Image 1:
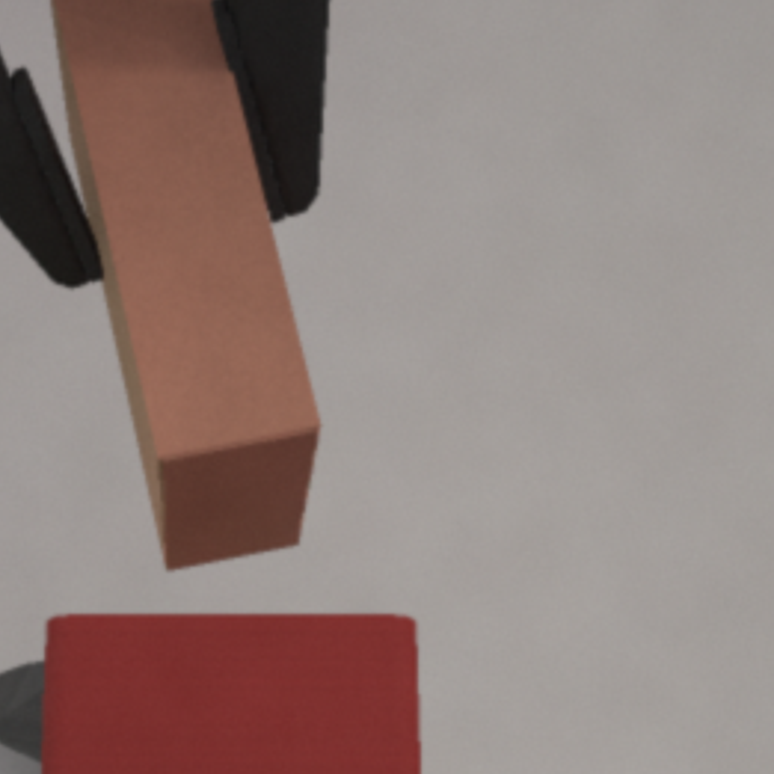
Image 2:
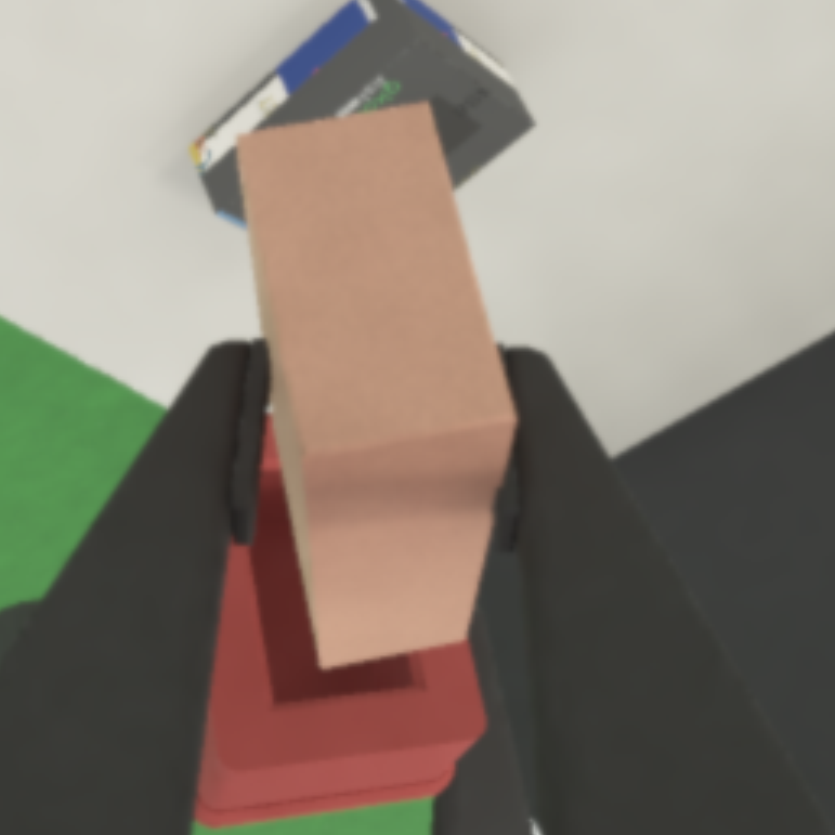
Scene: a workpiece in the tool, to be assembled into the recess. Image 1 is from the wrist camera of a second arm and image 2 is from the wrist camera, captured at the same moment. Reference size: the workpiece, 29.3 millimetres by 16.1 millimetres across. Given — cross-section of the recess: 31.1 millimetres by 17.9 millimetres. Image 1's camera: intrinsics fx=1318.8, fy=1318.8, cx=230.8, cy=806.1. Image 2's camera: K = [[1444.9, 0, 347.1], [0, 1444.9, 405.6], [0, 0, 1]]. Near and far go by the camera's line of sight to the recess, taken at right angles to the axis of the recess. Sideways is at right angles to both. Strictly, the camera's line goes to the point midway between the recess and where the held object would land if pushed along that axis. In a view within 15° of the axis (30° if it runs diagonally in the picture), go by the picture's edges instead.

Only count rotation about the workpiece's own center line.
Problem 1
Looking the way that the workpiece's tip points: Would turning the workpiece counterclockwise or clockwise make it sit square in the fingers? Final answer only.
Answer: clockwise
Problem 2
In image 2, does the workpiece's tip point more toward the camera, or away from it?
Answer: away
